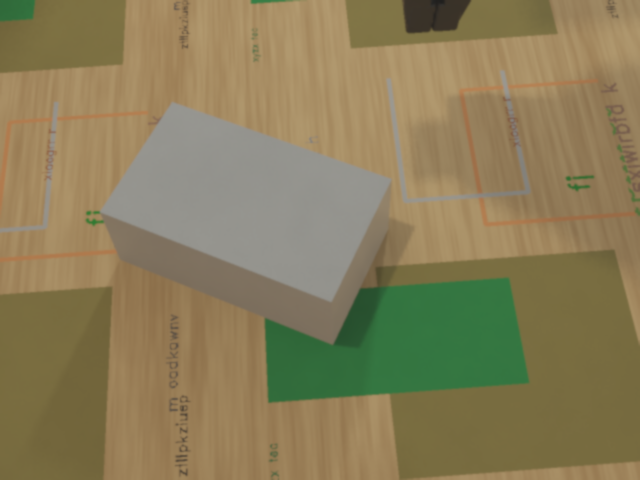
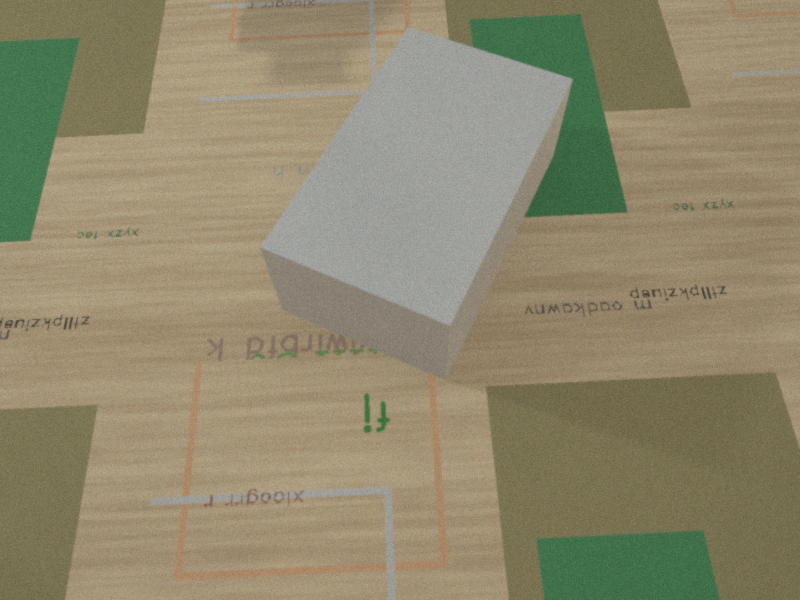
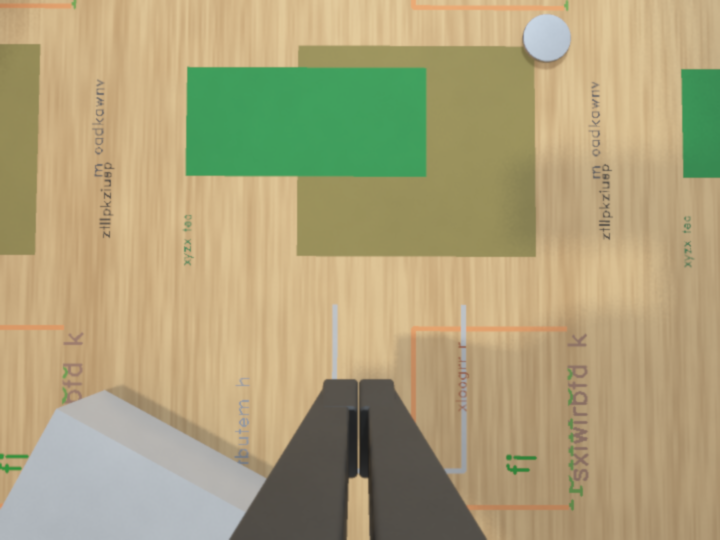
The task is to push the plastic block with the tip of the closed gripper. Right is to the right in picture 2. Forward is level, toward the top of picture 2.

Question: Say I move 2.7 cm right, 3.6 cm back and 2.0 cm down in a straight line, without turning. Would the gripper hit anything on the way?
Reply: No
